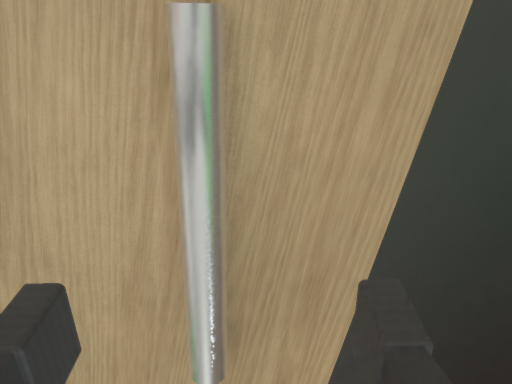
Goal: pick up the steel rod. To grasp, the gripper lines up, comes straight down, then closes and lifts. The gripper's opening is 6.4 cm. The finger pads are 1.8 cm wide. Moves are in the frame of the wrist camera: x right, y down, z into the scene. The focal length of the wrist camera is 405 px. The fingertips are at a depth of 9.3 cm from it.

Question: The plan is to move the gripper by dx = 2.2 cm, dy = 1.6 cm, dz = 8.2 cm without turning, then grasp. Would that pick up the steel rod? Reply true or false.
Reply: false
